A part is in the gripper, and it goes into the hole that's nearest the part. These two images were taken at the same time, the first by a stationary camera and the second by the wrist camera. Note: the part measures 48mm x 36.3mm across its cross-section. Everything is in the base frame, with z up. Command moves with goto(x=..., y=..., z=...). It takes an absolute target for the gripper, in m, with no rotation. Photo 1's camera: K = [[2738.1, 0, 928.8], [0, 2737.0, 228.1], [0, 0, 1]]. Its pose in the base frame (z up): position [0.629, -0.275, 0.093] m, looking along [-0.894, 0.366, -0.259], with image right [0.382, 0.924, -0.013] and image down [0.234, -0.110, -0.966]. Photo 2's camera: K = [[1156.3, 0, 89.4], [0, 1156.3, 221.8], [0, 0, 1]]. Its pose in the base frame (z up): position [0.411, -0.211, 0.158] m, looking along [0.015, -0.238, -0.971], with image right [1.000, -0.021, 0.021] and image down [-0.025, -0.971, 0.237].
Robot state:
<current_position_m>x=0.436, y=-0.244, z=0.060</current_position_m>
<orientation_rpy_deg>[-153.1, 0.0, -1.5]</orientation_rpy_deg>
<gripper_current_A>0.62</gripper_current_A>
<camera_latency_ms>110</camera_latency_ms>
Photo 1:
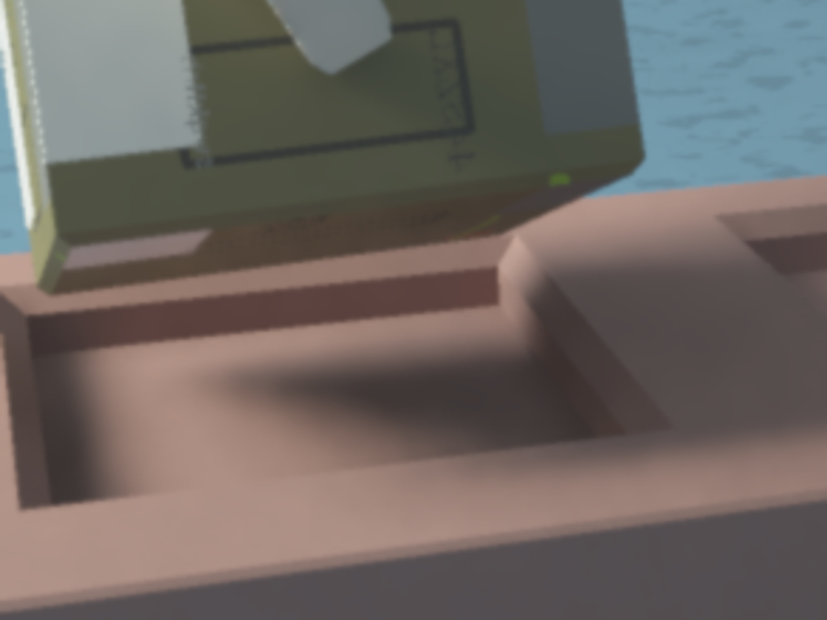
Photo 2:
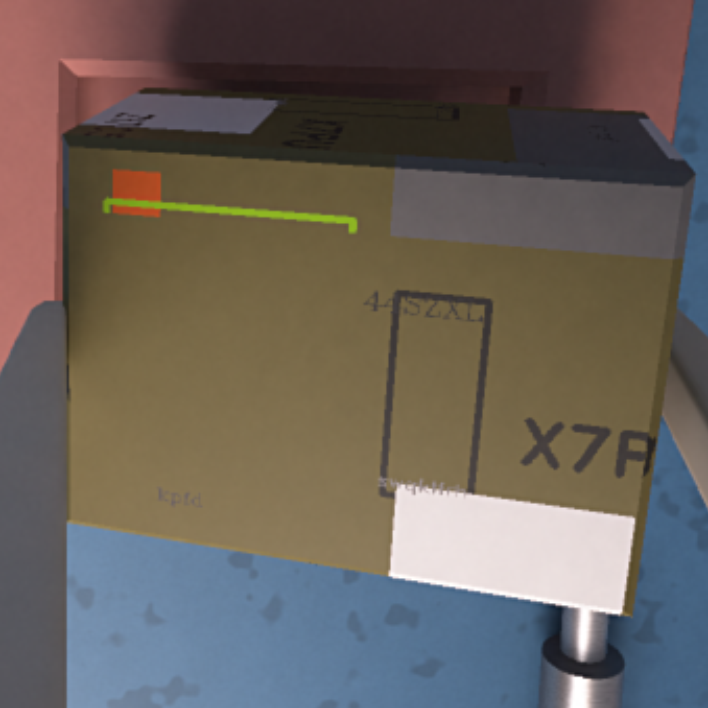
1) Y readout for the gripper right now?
-0.244
